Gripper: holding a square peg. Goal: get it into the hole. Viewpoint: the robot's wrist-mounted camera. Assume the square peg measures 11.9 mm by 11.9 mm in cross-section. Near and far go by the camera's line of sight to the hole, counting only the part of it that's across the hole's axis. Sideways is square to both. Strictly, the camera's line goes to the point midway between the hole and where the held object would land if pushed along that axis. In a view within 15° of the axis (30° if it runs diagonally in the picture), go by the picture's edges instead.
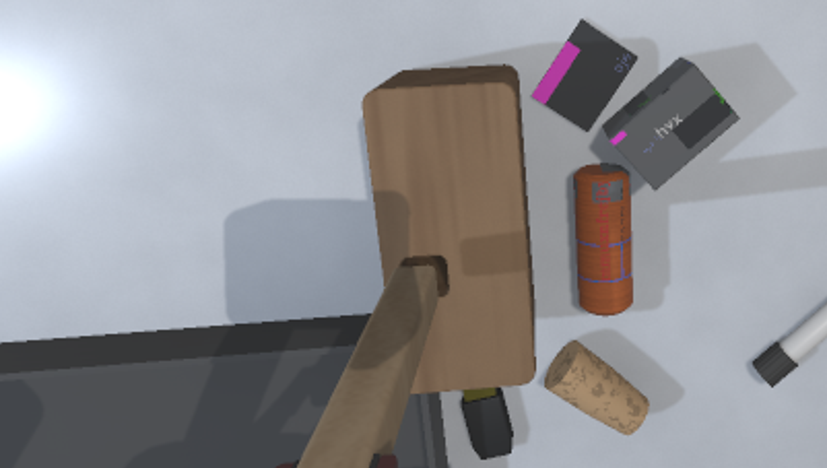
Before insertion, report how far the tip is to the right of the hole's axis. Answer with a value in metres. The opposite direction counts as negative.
-0.0018
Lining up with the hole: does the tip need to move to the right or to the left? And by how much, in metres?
Right, 0.0018 m
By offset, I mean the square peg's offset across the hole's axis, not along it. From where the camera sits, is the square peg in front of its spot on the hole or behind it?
in front
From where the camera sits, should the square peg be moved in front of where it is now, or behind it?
behind
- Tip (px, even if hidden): x=415, y=285
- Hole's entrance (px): x=425, y=278
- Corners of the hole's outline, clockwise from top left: x=400, y=258, x=445, y=255, x=450, y=297, x=405, y=300
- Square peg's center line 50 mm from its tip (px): x=377, y=383
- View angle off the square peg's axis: 25.4 degrees
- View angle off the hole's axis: 24.7 degrees
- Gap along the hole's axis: 0.0155 m
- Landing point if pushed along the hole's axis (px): x=424, y=263
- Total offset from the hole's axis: 0.0045 m
